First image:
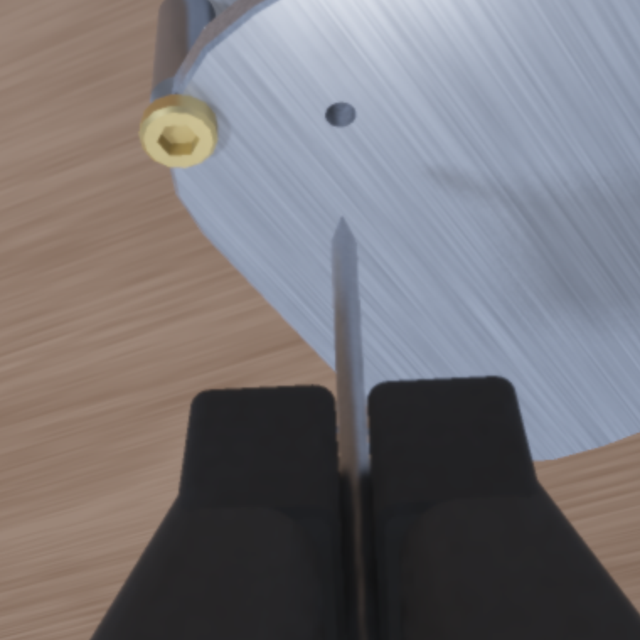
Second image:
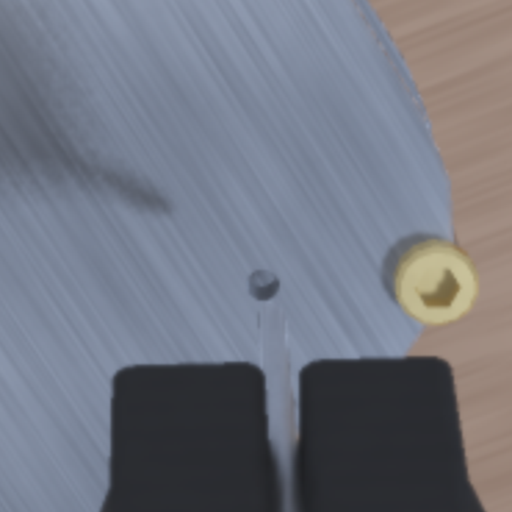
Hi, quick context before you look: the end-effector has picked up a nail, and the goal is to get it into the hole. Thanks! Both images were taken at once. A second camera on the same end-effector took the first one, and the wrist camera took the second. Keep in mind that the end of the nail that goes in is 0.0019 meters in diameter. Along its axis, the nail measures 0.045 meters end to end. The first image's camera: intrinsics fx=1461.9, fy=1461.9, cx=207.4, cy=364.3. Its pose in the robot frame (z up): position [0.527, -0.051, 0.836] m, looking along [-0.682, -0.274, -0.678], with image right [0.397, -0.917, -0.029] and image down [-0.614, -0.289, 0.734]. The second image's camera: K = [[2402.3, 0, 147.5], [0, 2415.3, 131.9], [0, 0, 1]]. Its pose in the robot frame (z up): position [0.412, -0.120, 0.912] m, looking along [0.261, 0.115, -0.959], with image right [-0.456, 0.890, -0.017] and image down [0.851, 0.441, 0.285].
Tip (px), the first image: (342, 217)
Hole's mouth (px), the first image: (340, 114)
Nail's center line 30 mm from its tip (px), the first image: (358, 542)
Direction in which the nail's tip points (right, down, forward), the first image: [0.03, -0.73, 0.68]
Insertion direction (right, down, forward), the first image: [0.03, -0.73, 0.68]
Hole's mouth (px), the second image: (262, 285)
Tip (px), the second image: (269, 302)
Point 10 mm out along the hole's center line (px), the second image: (266, 334)
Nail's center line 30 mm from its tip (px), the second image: (286, 484)
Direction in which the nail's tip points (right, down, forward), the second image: [0.02, -0.28, 0.96]
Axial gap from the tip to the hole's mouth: 9.6 mm
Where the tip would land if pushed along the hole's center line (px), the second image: (265, 256)
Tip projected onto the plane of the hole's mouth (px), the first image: (338, 137)
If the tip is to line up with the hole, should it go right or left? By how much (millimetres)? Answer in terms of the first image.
Right, 0.3 mm
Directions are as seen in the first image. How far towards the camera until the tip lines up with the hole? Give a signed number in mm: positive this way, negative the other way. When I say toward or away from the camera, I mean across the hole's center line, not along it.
2.2
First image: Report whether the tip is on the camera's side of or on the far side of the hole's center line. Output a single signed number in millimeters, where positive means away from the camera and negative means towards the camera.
2.2
